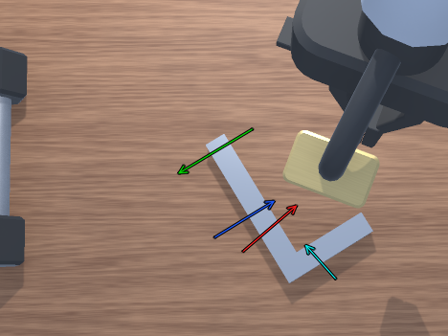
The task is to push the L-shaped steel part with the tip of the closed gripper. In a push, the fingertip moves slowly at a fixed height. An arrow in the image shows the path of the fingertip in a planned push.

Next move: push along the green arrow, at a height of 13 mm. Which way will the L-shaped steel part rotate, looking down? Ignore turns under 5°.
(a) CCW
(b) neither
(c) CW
a
